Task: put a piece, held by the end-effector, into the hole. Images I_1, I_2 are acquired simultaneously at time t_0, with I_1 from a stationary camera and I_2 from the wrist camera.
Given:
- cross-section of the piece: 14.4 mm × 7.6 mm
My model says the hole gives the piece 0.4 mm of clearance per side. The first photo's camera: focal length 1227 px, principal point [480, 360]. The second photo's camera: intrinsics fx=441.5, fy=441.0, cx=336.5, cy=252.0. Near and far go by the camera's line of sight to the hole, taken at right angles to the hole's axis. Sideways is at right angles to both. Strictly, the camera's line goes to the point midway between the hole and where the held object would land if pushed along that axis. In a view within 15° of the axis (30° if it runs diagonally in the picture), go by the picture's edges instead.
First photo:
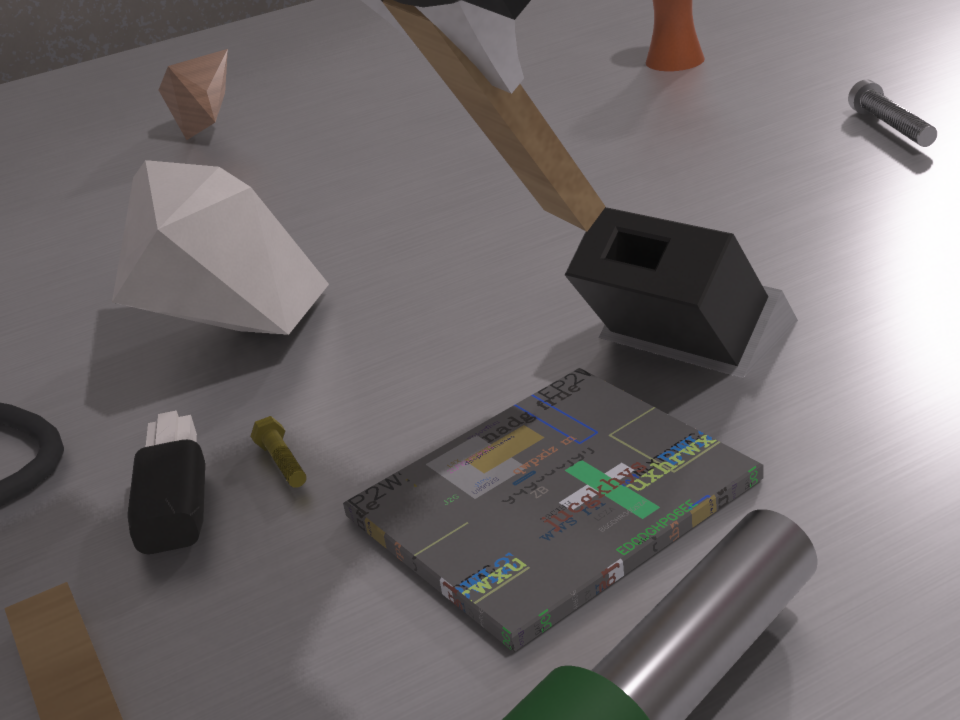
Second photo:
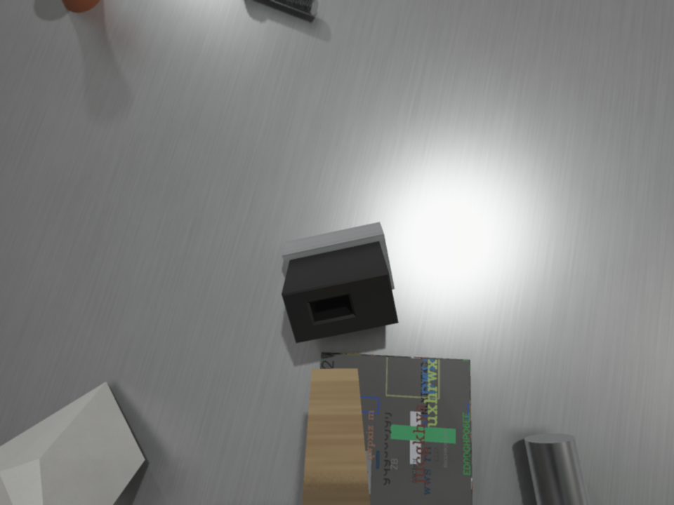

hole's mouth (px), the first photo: [635, 248]
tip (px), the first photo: [574, 208]
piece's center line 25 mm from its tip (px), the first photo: [532, 151]
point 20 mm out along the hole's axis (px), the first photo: [607, 209]
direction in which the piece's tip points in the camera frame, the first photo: [0.44, 0.42, 0.79]
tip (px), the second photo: [334, 378]
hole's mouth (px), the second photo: [331, 309]
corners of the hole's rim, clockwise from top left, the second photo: [309, 304], [348, 295], [353, 315], [314, 323]
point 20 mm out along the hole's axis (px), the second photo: [331, 337]
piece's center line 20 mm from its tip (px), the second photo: [335, 423]
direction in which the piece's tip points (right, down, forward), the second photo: [-0.01, -0.35, 0.94]
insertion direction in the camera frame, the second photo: [-0.01, -0.35, 0.94]
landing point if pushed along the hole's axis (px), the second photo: [334, 326]
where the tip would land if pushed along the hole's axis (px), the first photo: [621, 272]

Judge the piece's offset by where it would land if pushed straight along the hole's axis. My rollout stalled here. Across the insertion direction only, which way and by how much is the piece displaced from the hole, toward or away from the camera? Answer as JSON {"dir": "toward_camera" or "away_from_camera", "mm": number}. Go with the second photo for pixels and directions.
{"dir": "away_from_camera", "mm": 7.4}

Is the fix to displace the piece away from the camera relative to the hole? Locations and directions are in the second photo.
No

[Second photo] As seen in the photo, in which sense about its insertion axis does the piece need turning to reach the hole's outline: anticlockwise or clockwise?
anticlockwise

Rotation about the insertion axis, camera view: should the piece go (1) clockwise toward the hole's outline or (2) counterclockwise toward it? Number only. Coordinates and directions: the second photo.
2

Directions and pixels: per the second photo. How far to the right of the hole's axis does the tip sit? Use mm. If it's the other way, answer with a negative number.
1.0

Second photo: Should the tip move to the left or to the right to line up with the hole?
left

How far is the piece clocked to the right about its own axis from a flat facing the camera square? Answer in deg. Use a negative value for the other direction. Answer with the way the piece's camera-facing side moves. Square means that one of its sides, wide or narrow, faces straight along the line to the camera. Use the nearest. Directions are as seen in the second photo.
0
